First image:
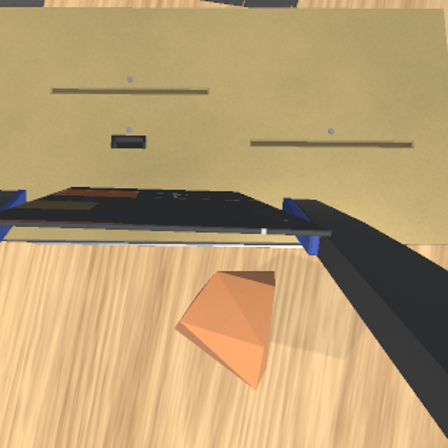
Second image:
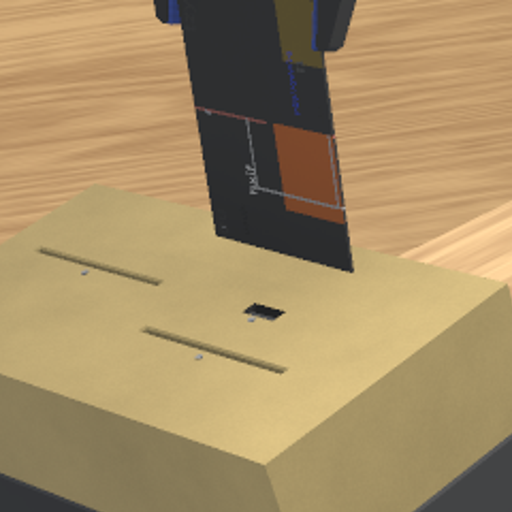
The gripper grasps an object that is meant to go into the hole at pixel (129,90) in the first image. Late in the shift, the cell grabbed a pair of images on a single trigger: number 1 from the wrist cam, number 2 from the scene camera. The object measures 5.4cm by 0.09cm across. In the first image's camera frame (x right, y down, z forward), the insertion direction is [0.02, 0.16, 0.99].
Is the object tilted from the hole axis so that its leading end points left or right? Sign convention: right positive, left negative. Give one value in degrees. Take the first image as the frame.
0

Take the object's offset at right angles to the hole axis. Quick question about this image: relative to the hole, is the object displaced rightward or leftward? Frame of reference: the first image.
It's displaced rightward.

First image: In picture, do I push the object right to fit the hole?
No

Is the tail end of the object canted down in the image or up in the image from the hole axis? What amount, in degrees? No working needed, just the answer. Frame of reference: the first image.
down, 10°

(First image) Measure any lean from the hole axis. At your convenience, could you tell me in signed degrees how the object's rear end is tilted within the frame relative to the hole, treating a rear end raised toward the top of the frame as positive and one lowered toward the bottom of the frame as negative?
-10°

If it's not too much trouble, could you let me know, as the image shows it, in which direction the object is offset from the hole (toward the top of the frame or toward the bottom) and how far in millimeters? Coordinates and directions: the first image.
Toward the bottom of the frame, 36 mm
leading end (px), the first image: [154, 190]
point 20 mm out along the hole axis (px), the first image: [126, 70]
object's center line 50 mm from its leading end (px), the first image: [153, 205]
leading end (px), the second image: [282, 253]
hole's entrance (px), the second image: [211, 349]
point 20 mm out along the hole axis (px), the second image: [187, 279]
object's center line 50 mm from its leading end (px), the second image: [253, 62]
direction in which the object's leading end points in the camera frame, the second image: [0.13, 0.87, 0.47]
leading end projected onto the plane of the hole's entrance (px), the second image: [288, 271]
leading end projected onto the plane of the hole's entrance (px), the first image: [154, 192]

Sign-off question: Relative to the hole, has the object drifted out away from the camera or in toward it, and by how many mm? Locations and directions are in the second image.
Out away from the camera, 27 mm

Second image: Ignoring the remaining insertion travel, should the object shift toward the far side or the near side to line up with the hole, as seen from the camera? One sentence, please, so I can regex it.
It should shift toward the near side.

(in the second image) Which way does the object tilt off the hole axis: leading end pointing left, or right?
left

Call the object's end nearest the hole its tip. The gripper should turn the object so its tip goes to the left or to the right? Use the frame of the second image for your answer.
So the tip goes to the right.
